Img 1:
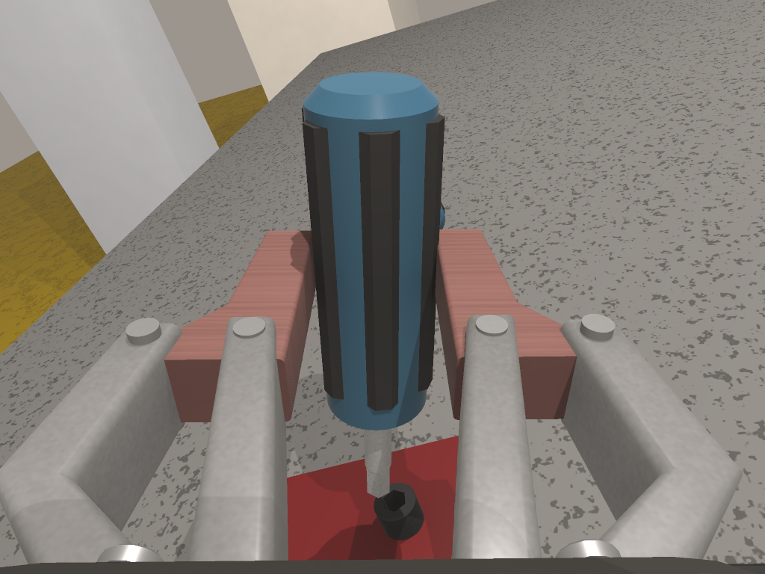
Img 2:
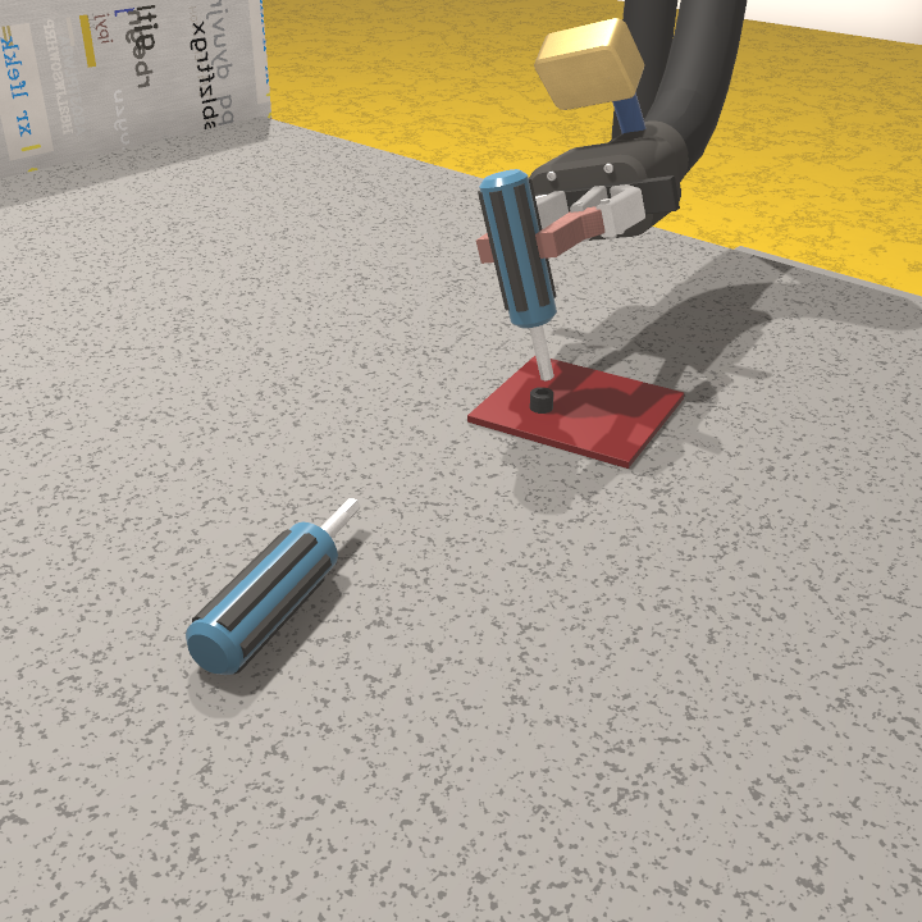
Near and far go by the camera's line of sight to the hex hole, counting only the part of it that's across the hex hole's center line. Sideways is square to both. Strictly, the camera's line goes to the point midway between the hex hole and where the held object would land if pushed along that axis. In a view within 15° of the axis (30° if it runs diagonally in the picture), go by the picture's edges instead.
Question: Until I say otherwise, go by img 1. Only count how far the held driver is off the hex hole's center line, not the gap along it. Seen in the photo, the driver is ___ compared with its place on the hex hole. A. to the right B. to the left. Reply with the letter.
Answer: B
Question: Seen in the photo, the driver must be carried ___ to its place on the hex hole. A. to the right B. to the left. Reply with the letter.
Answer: A
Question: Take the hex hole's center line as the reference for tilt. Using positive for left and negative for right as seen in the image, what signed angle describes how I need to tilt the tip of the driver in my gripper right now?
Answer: -16°
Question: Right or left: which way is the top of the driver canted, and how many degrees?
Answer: Right, 16 degrees
